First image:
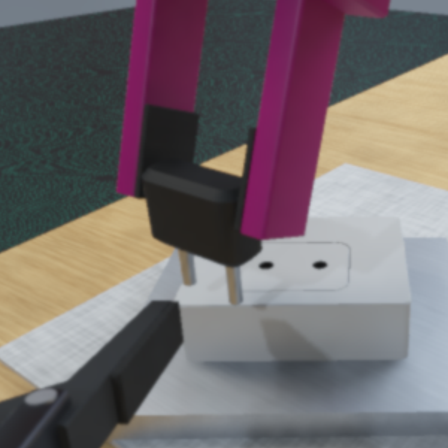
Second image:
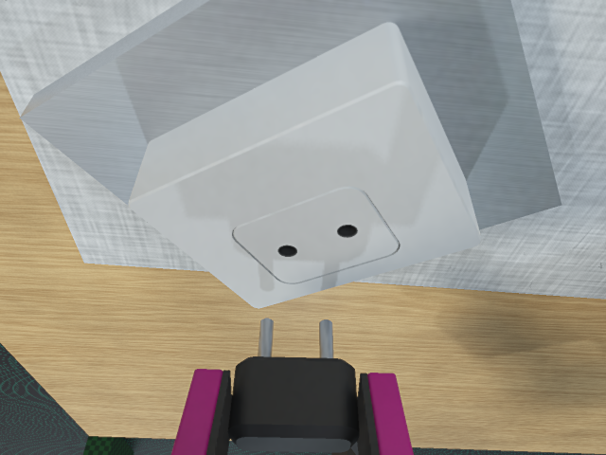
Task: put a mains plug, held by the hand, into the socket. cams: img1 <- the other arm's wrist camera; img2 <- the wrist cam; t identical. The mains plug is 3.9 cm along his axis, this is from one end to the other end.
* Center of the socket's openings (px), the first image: [293, 265]
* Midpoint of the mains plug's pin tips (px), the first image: [212, 292]
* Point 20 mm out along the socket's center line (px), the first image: [288, 214]
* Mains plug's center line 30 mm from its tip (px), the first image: [201, 202]
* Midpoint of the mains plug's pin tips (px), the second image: [296, 321]
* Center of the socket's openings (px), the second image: [316, 241]
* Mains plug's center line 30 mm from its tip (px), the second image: [294, 413]
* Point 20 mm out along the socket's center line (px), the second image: [316, 303]
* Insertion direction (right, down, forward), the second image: [0.02, -0.77, 0.64]
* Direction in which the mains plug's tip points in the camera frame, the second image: [0.01, -0.73, 0.68]
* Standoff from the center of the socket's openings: 7 mm
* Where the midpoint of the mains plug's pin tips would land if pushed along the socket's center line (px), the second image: [297, 303]
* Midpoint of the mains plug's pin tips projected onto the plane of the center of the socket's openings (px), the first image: [215, 310]

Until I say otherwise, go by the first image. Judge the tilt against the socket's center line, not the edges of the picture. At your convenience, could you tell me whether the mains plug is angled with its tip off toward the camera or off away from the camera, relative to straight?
Toward

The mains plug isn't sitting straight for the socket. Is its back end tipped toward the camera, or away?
Away

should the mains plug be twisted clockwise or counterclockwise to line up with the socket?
counterclockwise

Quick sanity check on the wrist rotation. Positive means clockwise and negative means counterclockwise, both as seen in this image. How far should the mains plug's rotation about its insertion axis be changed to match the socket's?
-31.2°

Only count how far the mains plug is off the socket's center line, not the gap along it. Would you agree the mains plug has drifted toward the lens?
Yes

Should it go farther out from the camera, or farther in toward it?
Farther out from the camera, 21 mm.

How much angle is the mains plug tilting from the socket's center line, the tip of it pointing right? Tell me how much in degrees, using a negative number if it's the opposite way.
-2.8

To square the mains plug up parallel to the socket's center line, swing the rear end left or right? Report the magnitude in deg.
Left, 2.8°

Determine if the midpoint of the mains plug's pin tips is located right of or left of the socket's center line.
Left

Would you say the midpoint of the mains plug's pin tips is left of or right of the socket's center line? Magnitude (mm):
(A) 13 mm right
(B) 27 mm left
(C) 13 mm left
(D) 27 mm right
B
